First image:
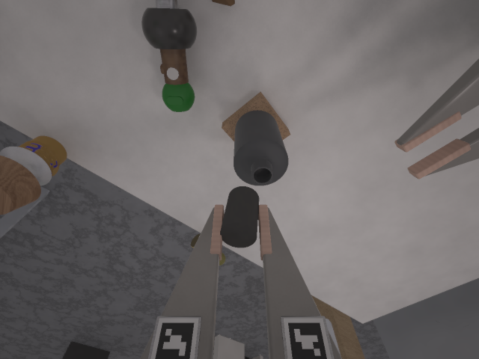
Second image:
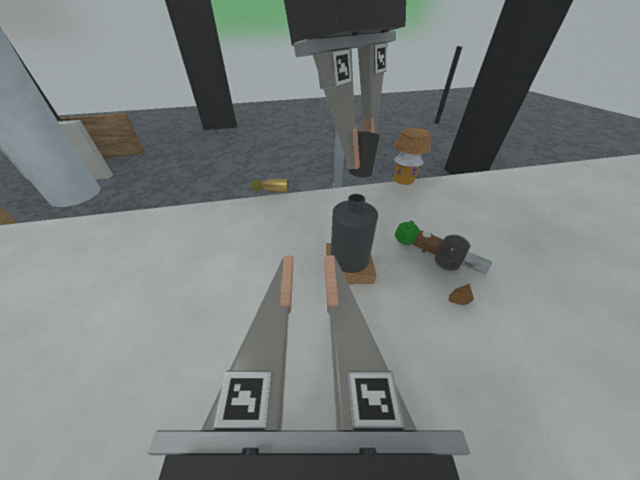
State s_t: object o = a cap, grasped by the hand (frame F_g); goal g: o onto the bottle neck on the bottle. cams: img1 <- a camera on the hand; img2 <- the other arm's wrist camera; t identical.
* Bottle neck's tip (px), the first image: (262, 175)
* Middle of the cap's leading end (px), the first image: (243, 198)
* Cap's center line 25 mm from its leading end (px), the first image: (239, 229)
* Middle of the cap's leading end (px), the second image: (360, 172)
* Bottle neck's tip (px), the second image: (356, 198)
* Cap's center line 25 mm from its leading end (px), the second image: (365, 140)
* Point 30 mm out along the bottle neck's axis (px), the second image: (361, 162)
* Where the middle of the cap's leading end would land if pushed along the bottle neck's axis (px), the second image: (358, 189)
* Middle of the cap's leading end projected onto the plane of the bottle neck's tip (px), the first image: (243, 183)
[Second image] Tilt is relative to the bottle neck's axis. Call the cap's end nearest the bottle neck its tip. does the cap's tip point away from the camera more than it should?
no
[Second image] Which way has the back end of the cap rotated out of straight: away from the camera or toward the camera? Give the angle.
Away from the camera, 5°
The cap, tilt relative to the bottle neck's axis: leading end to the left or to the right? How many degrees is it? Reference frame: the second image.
Left, 3°
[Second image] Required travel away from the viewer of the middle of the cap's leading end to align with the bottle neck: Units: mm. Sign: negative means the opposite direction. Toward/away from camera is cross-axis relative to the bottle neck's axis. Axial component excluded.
-13
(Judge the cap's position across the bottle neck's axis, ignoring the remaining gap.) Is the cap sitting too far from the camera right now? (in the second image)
Yes
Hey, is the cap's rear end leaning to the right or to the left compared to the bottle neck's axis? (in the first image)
Left
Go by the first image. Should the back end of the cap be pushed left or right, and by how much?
Right, 6°
